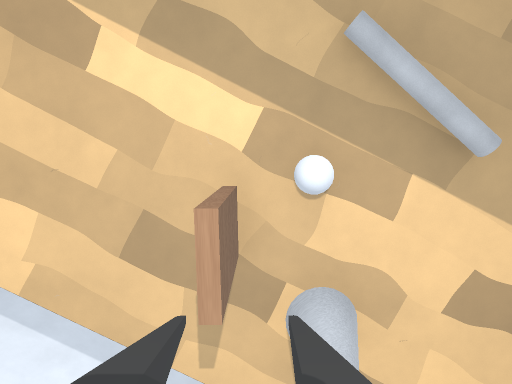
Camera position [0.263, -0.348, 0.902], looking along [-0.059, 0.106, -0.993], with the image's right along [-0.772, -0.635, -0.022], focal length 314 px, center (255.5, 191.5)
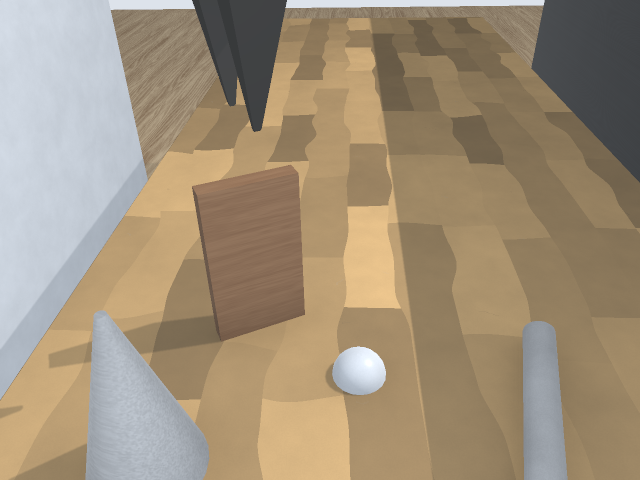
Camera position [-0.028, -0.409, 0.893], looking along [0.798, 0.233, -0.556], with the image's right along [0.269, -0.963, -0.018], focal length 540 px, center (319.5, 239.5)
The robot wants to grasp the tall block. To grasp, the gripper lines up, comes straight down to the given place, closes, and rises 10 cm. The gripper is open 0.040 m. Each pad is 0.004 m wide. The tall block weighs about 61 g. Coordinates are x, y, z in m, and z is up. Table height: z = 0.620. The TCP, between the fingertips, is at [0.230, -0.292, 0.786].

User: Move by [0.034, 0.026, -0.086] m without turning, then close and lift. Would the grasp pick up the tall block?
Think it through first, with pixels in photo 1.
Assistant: Open fingertips: [153, 248] and [213, 247]
Their height above the table: 0.080 m
Way in: a finger hits the tall block at [201, 265].
Answer: No.

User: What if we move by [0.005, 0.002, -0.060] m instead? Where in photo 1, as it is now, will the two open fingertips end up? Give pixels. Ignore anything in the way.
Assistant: [202, 263] and [271, 263]

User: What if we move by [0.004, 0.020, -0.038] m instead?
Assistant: [174, 304] and [252, 304]

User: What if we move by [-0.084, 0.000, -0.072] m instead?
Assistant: [317, 341] and [381, 340]
